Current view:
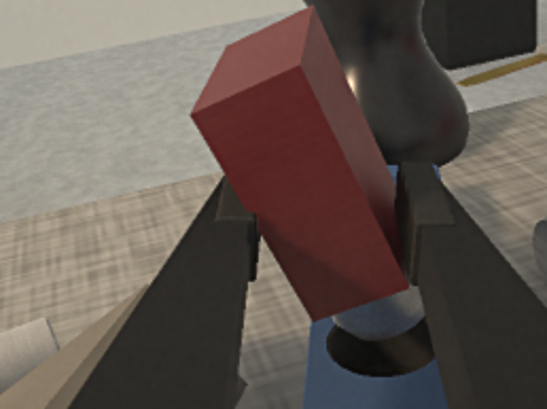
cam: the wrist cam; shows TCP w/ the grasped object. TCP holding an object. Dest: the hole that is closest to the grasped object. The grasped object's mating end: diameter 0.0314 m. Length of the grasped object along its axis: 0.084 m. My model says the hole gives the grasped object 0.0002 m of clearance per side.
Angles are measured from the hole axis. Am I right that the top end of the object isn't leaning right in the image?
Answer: Yes

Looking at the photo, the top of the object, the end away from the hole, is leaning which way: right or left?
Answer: left

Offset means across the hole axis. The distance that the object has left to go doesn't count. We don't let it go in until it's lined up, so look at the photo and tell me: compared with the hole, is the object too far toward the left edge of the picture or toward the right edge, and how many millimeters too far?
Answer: Toward the right edge, 2.7 mm

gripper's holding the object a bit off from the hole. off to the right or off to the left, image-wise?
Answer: to the right

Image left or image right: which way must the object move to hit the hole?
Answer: Image left
